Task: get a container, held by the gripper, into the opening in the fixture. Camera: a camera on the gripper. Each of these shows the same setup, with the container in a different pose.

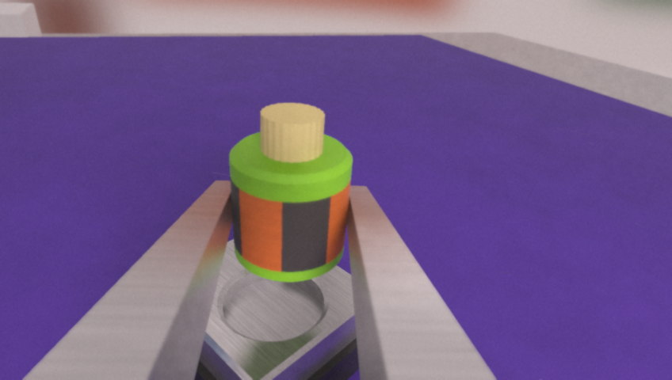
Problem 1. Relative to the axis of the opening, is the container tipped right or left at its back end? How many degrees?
0.0°
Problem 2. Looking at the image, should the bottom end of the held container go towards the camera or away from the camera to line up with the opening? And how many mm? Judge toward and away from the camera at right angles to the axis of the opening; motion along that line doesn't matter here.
Away, 5.8 mm
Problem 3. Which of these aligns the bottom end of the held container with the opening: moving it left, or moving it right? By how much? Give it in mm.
Left, 5.7 mm
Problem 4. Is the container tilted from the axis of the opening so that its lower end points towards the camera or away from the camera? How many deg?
0.0°

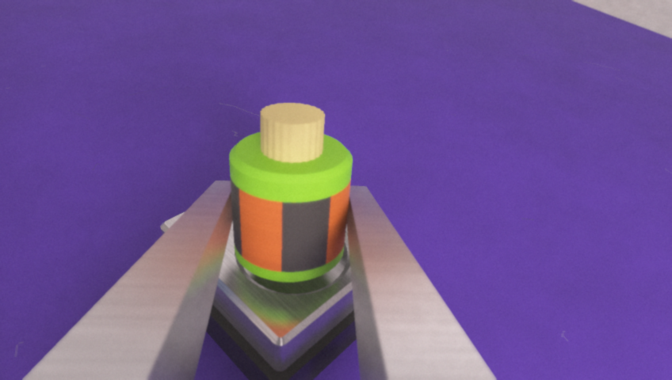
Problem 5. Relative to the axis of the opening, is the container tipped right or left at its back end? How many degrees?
Left, 0.6°
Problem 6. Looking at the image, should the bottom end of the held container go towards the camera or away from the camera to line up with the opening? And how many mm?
Away, 6.2 mm
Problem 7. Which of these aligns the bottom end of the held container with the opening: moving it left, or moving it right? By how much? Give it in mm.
Right, 1.8 mm
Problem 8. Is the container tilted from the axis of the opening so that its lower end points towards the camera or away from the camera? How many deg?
Towards, 9.7°

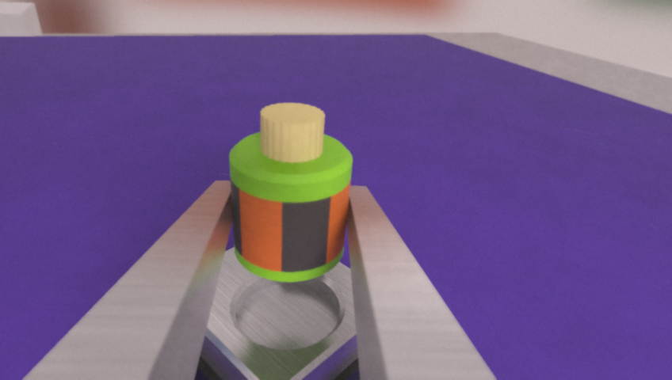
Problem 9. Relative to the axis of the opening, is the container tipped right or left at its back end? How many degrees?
0.0°
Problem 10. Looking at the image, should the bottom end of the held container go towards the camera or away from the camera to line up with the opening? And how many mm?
0.0 mm
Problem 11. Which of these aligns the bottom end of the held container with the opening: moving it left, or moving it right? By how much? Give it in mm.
0.0 mm
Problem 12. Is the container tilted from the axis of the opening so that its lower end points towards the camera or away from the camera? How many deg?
0.0°

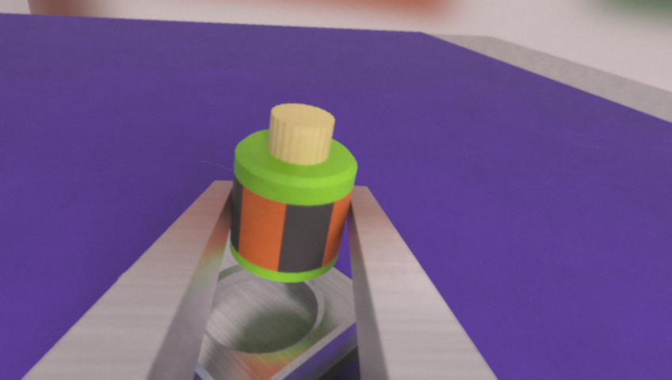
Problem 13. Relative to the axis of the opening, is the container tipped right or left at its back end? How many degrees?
Right, 3.2°
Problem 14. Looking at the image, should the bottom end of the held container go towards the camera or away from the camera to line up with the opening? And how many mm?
Towards, 11.6 mm
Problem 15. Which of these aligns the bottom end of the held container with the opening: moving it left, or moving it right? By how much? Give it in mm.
Left, 7.2 mm
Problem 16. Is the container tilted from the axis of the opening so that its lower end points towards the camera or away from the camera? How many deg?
Away, 0.7°

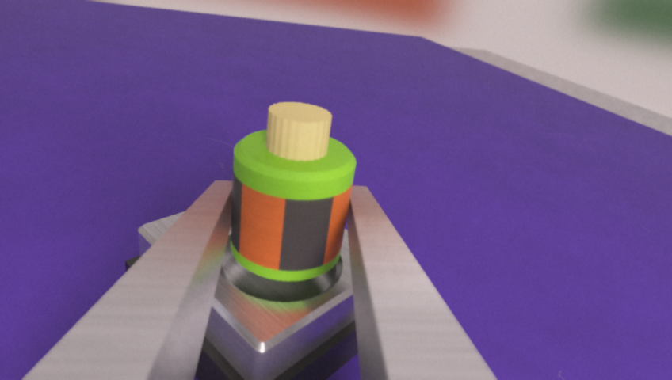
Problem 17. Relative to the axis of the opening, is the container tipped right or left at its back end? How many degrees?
Left, 1.5°
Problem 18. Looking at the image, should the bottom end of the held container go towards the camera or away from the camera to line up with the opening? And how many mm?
Towards, 2.0 mm
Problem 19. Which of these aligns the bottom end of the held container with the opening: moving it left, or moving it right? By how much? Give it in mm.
Left, 1.3 mm
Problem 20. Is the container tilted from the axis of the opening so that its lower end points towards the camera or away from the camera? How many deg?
Towards, 1.4°

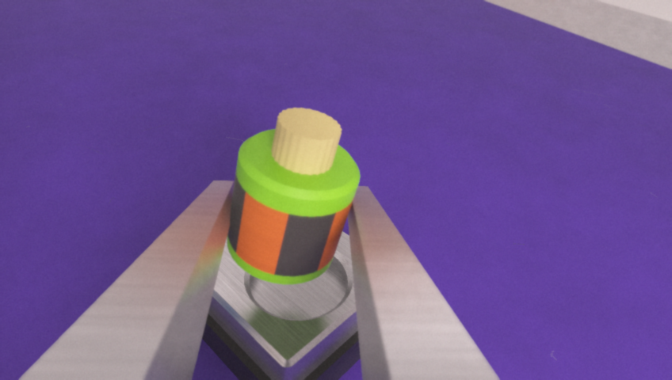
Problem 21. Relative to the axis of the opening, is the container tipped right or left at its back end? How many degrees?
Right, 9.8°
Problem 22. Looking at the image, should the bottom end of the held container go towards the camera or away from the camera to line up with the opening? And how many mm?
Away, 7.5 mm
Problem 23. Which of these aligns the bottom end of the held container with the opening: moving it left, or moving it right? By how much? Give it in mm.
Right, 7.3 mm

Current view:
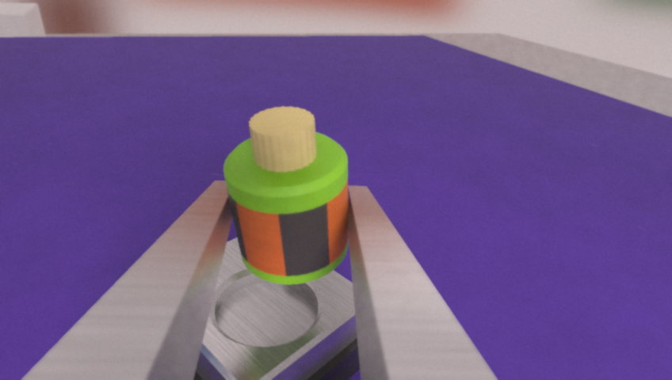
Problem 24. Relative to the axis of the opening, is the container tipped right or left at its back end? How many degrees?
Left, 5.9°
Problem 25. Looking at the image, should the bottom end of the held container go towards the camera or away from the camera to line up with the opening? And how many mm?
Away, 1.3 mm
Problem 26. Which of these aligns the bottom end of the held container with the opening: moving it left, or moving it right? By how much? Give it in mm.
Left, 10.4 mm
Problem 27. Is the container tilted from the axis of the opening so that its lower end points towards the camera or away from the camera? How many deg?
Away, 5.8°

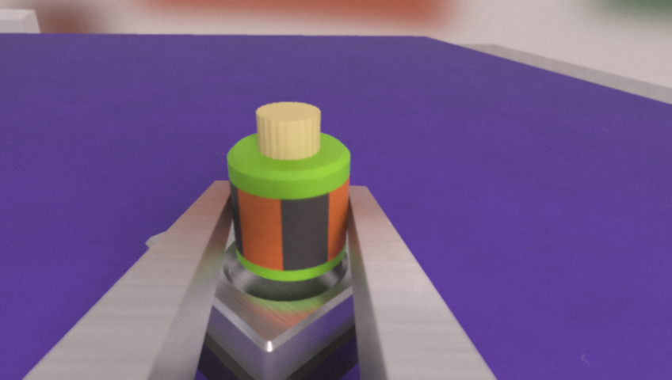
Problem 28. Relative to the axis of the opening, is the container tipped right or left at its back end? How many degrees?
Left, 2.3°
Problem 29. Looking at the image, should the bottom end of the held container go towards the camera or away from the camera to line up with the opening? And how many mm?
Towards, 1.6 mm
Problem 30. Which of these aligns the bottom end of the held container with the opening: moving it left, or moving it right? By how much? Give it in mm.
Left, 1.9 mm
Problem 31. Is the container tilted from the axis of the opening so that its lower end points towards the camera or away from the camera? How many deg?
0.0°
